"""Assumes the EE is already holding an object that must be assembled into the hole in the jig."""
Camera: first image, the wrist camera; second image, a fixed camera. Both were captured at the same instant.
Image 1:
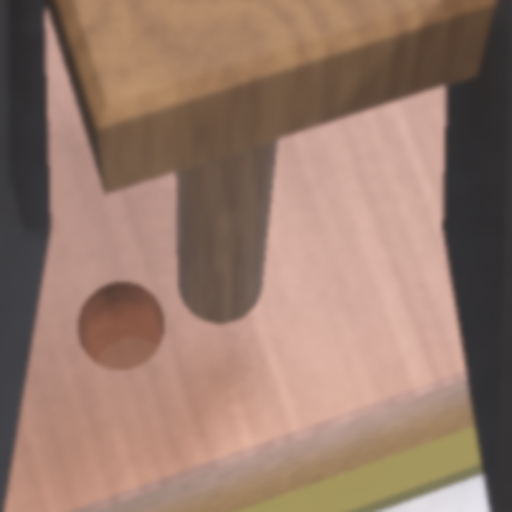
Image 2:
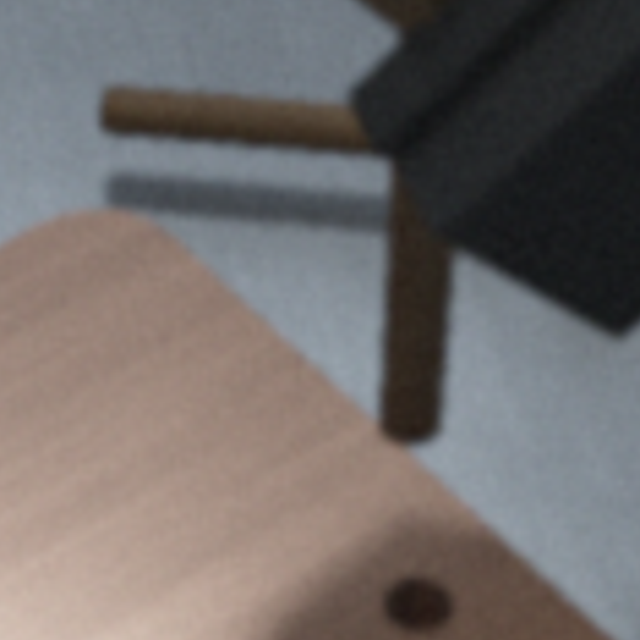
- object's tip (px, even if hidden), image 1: (220, 284)
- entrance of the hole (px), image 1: (121, 325)
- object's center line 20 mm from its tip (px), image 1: (225, 161)
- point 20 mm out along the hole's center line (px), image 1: (101, 233)
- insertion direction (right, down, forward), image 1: [0.00, 0.49, 0.87]
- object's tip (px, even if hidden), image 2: (409, 429)
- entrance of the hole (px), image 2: (417, 604)
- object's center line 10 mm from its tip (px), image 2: (415, 330)
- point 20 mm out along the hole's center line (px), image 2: (441, 420)
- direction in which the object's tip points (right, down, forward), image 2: [0.13, 0.61, 0.78]
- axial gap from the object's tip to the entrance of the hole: 12 mm
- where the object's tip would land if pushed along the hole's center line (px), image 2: (396, 542)
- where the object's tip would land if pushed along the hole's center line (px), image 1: (222, 337)

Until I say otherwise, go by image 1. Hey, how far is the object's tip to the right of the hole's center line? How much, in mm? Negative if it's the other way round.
6

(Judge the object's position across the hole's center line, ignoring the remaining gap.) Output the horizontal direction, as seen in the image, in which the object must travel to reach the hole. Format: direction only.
left

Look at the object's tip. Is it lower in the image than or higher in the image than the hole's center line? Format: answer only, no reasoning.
lower

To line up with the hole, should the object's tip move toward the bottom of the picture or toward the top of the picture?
up

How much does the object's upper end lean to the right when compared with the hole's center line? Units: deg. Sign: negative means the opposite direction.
1

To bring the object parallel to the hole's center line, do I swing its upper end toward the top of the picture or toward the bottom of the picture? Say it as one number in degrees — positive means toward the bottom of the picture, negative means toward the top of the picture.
2

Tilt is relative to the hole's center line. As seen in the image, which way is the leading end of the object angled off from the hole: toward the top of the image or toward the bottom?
bottom

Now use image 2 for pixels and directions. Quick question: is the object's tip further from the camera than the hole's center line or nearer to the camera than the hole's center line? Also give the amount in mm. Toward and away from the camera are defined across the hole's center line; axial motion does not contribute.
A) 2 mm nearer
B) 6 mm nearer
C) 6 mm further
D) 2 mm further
C
